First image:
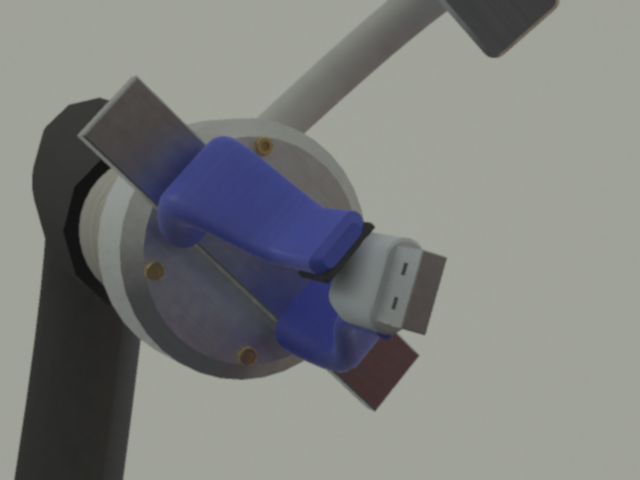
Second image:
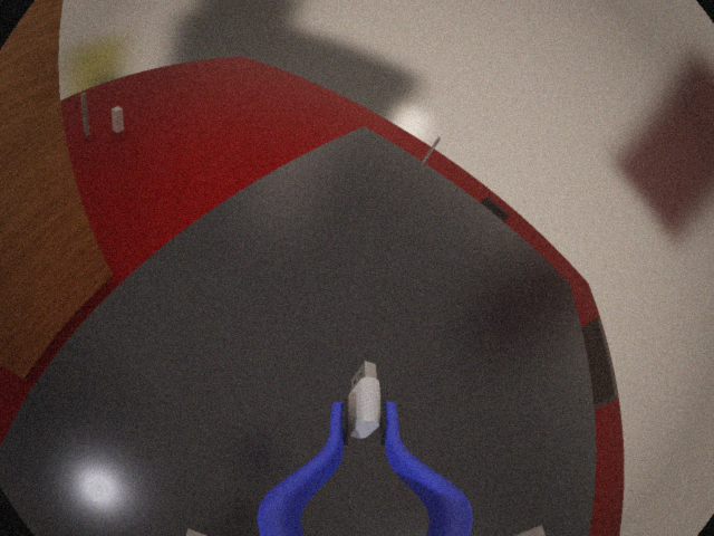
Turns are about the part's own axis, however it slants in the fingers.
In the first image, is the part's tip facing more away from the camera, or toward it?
toward
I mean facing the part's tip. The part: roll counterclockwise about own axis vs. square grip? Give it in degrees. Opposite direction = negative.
26
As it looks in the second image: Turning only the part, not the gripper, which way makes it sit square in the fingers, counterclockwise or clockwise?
counterclockwise
